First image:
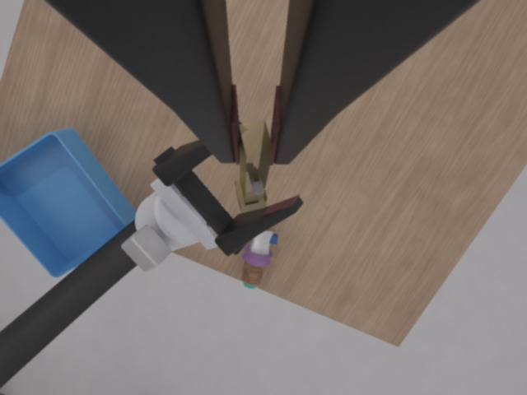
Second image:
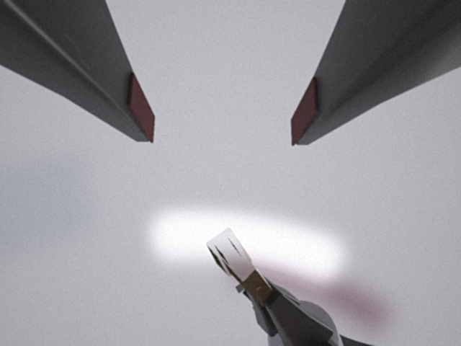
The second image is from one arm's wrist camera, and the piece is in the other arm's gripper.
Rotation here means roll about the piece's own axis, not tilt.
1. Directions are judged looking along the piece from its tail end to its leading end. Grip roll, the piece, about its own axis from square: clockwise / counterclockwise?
Counterclockwise

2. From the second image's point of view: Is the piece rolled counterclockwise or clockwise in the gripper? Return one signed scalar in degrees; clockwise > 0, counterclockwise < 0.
14
